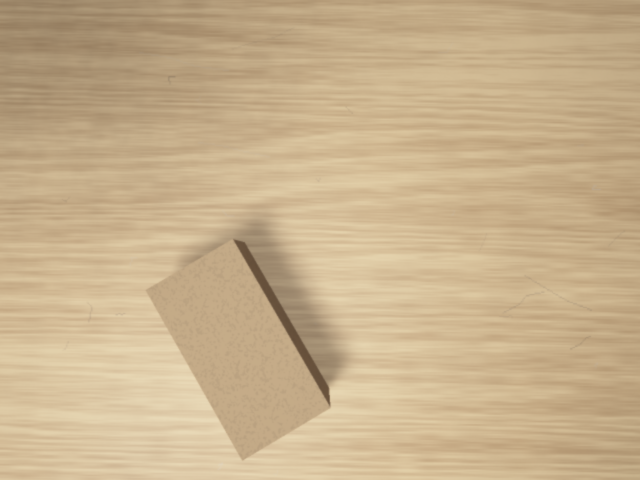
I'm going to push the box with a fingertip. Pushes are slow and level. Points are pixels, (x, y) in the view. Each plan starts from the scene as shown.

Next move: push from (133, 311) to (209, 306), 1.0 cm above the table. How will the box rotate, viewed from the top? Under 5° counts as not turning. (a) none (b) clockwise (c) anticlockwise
b

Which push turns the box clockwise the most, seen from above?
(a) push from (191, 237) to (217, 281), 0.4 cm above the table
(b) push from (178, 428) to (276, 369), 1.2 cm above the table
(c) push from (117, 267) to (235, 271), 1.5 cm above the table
(c)

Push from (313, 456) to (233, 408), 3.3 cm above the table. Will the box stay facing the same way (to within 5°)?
No

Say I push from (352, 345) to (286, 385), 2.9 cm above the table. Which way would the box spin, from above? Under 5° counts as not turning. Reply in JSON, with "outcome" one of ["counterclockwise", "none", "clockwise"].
{"outcome": "clockwise"}

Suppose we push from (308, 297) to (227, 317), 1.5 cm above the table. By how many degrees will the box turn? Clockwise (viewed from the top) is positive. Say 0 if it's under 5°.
-34

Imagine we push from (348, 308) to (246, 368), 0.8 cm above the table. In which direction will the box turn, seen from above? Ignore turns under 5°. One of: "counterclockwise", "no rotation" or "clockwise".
clockwise

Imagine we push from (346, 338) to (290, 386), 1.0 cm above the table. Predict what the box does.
It slides, and turns clockwise by about 25° (seen from above).

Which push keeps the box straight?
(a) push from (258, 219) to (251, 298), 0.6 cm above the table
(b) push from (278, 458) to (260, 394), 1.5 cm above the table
(b)

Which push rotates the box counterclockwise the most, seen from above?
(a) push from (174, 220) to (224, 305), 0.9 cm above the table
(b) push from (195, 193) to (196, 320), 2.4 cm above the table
(b)
